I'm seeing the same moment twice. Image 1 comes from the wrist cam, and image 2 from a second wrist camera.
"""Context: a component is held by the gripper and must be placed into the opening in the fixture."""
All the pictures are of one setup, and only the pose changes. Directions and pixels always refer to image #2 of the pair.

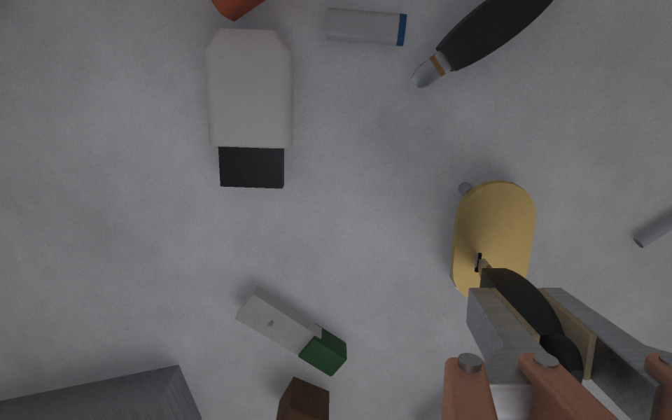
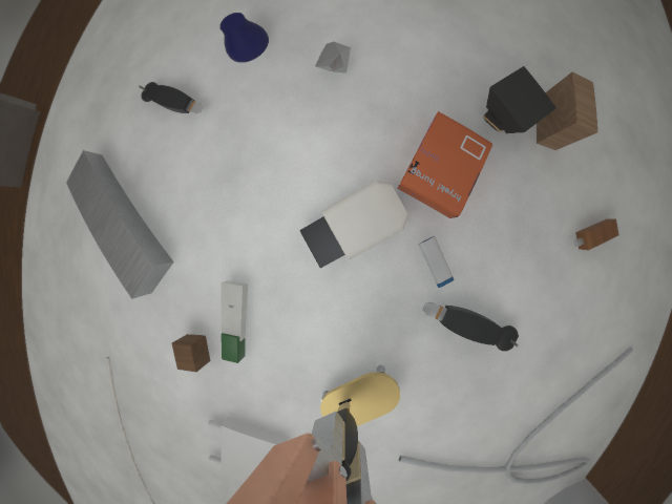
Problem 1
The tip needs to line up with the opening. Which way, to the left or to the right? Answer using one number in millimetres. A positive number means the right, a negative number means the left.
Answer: 0.0
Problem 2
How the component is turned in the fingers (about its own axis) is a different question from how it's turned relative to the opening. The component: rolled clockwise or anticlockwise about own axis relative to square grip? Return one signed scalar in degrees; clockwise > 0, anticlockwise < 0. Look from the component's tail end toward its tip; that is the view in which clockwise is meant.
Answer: 0
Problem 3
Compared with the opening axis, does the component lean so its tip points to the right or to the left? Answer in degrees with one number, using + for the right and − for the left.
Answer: 0
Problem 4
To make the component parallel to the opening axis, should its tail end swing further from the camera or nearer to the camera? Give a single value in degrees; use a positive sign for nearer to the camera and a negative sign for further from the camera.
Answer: 0
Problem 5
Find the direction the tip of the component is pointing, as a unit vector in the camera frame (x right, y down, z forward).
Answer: [0.11, -0.07, 0.99]

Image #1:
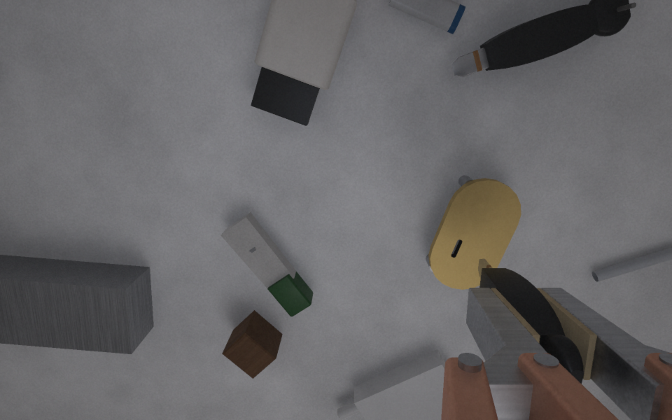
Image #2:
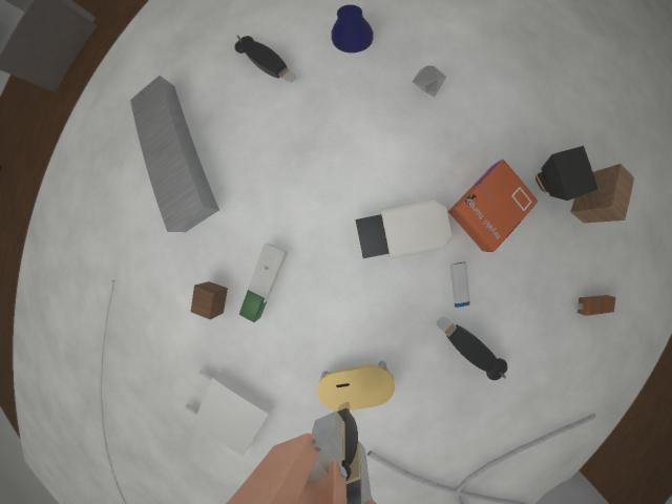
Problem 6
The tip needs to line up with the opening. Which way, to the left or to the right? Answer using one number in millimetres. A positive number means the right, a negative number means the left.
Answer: -3.0
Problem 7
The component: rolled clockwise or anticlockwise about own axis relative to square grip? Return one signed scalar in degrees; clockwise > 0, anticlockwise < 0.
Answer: 0
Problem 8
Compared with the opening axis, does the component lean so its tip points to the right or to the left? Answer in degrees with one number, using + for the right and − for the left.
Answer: 0
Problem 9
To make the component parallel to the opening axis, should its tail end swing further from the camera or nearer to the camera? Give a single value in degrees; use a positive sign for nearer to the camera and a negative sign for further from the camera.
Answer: 2
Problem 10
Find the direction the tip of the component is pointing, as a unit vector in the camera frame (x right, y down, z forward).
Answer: [0.11, -0.07, 0.99]

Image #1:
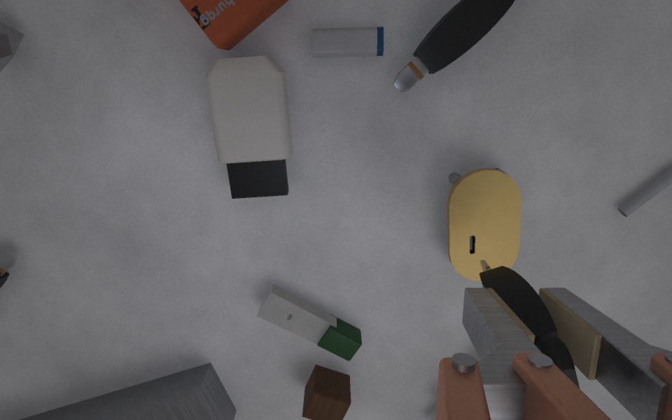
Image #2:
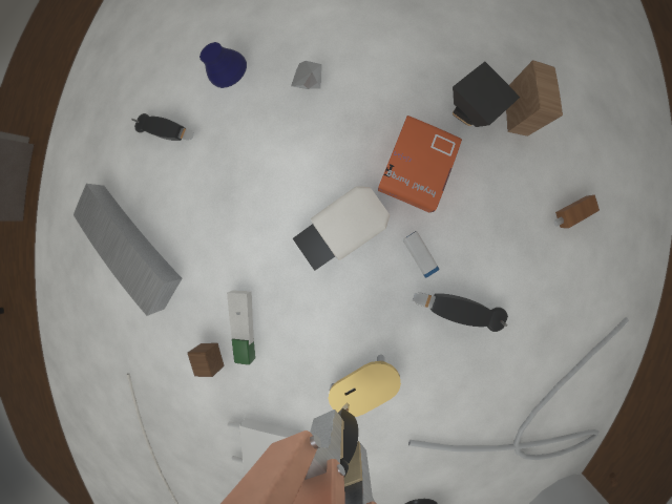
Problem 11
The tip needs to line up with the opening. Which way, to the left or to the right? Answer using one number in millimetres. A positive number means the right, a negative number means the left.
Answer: 1.8
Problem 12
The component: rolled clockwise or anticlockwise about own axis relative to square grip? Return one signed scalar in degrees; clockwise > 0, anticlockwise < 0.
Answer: -21
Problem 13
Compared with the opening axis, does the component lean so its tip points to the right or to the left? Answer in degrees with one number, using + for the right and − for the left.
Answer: 0
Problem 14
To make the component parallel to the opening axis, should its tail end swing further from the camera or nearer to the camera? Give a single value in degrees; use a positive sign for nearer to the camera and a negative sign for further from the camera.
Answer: -2
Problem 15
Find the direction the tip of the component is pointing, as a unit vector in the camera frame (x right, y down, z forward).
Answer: [0.11, -0.04, 0.99]
